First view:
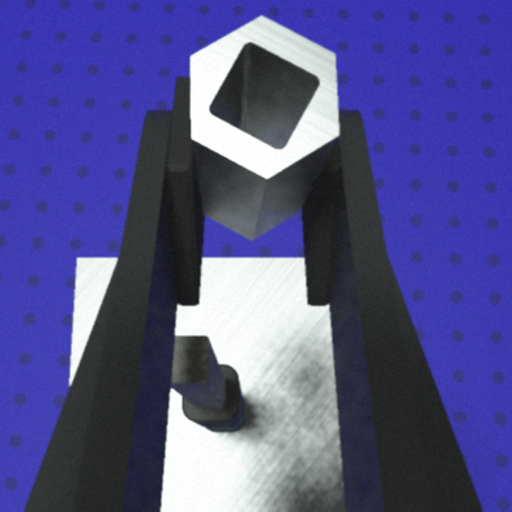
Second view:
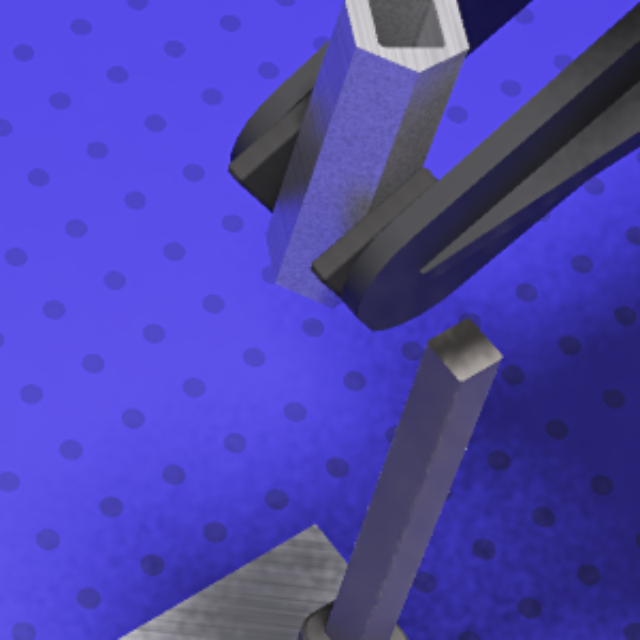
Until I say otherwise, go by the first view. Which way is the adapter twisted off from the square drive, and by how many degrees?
Clockwise, 28°

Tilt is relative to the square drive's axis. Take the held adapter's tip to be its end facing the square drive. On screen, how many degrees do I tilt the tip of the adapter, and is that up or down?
6°, down

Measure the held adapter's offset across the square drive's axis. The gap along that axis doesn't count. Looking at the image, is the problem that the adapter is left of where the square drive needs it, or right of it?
It's right of it.

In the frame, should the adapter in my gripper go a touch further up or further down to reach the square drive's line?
down

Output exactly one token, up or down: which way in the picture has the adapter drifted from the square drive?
up

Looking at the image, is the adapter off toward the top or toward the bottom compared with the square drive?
It's off toward the top of the image.

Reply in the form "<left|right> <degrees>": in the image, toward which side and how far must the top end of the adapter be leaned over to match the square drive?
left 2

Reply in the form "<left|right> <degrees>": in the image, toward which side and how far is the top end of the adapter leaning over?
right 2
